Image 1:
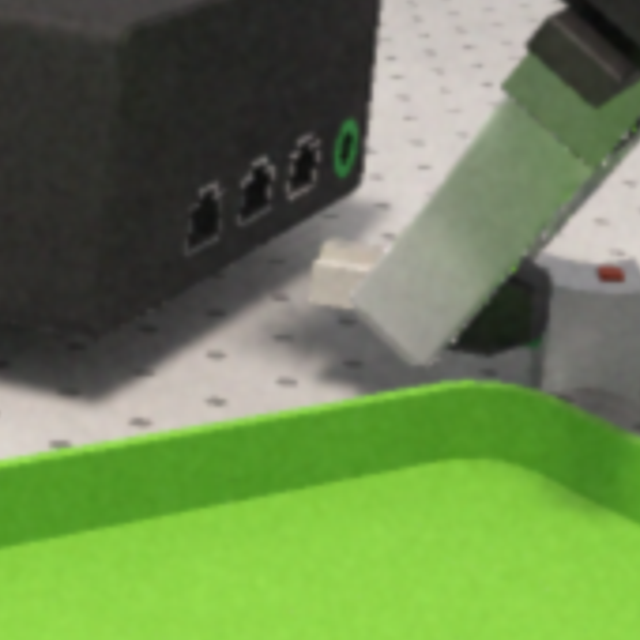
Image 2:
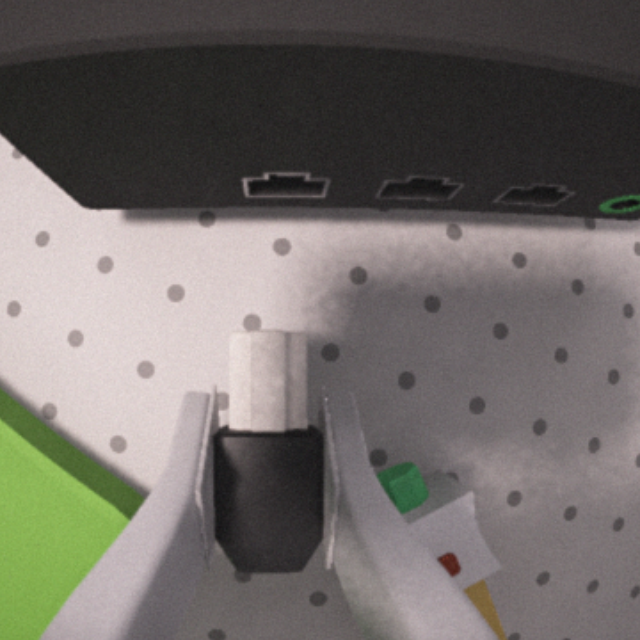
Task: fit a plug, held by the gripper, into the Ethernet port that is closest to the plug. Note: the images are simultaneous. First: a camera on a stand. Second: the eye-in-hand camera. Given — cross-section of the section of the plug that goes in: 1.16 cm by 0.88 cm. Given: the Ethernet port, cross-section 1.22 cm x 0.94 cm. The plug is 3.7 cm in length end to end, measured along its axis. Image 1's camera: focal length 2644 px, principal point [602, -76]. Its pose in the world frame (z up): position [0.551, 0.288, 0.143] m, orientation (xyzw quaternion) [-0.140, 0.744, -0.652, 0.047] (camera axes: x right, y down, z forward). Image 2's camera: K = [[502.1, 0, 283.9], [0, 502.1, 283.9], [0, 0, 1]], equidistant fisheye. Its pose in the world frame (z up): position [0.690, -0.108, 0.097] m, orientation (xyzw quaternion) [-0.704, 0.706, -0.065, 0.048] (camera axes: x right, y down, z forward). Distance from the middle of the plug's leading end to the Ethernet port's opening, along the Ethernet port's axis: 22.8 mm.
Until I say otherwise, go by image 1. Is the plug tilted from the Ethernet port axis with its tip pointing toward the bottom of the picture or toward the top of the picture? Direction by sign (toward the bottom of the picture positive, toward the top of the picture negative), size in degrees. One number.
2
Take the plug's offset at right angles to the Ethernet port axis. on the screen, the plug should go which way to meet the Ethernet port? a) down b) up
b
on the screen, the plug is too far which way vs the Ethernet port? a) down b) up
a
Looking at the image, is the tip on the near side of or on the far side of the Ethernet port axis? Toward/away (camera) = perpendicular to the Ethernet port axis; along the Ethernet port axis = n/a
Near side
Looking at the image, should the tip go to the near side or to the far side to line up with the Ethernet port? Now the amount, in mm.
1.6 mm to the far side
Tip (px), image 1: [323, 274]
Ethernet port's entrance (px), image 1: [204, 223]
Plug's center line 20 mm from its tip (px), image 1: [438, 292]
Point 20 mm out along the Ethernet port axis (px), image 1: [315, 244]
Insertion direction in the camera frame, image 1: [-0.96, -0.15, 0.25]
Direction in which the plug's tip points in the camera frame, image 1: [-0.96, -0.11, 0.26]
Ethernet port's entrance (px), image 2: [286, 187]
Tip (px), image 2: [268, 333]
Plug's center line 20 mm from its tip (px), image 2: [268, 459]
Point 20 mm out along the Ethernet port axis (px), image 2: [286, 313]
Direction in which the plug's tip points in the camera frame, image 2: [-0.01, -0.98, 0.19]
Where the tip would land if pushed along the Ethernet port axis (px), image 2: [268, 195]
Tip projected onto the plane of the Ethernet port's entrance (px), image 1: [195, 249]
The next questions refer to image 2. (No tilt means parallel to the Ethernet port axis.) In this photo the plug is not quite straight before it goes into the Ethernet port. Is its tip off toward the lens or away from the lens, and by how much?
Away from the lens, 2°
